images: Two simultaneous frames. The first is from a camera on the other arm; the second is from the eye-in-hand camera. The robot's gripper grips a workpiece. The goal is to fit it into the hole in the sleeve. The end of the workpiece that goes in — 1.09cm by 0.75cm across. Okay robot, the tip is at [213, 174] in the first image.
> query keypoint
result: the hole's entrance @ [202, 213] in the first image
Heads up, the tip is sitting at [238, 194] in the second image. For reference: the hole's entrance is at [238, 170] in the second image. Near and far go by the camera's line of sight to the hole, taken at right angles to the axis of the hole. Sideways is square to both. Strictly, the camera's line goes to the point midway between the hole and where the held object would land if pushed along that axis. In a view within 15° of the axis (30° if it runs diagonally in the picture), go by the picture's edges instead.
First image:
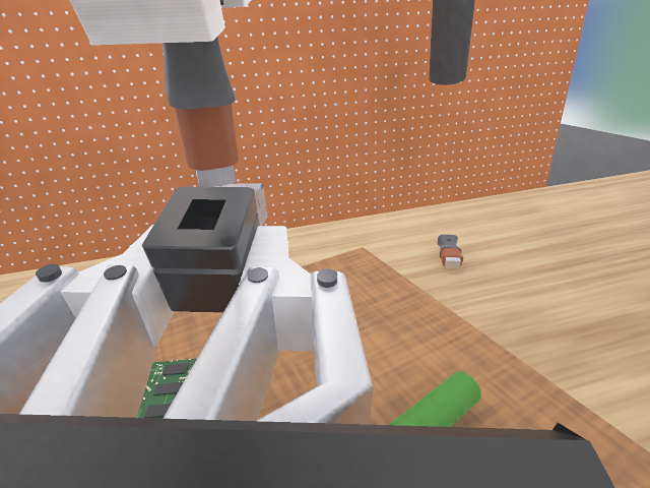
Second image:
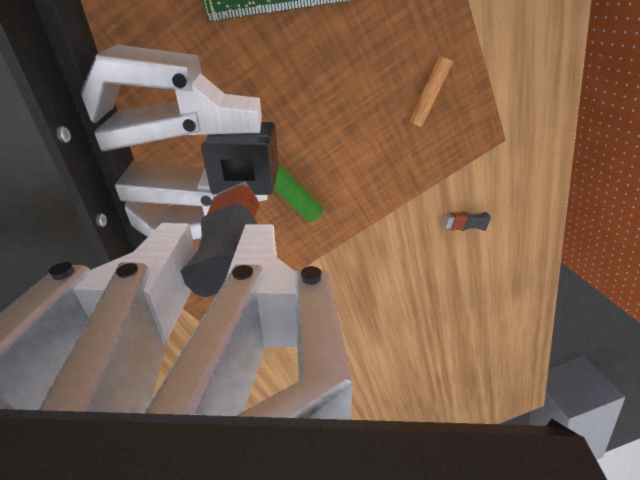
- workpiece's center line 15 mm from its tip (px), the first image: [202, 108]
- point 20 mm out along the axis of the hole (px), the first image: [180, 135]
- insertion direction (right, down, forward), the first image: [0.01, 0.75, 0.66]
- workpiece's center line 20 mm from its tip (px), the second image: [227, 227]
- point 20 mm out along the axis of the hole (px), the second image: [226, 197]
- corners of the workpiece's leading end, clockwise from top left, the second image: [220, 191], [245, 181], [255, 196], [231, 206]
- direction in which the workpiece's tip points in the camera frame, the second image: [-0.01, -0.63, 0.78]
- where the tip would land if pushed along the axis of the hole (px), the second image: [243, 181]
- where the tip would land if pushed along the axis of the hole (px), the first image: [222, 210]
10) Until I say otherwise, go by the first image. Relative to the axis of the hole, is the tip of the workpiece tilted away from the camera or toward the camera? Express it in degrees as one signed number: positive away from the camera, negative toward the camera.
-0.5
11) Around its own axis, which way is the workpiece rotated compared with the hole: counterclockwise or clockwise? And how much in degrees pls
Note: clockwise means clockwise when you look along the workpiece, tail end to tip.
24.5 degrees counterclockwise
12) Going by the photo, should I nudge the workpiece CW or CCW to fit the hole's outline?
Nudge it 24.5° CW.
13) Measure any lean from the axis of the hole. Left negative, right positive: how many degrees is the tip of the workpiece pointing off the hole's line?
-2.7°
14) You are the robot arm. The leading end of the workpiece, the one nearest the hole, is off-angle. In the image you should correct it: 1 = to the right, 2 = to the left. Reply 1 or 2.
1
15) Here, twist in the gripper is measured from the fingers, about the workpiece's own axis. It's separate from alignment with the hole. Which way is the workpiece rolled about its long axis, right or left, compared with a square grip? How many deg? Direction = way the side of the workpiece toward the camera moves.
24.4 degrees right
